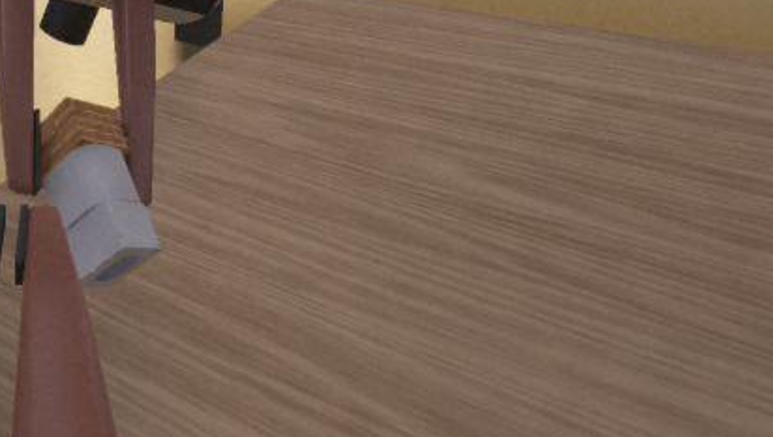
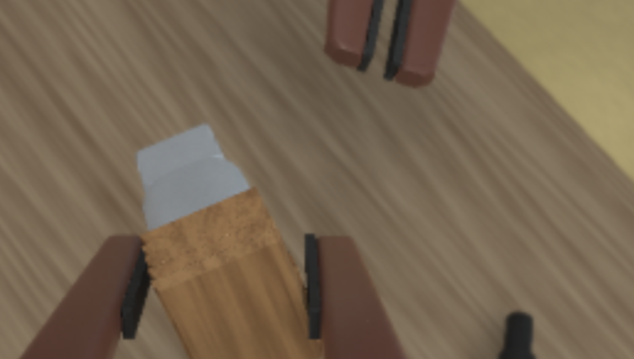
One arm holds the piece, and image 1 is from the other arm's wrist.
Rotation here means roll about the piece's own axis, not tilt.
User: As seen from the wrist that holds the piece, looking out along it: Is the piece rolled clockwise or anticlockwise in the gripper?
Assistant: anticlockwise
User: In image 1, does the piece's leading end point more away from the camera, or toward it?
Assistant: toward
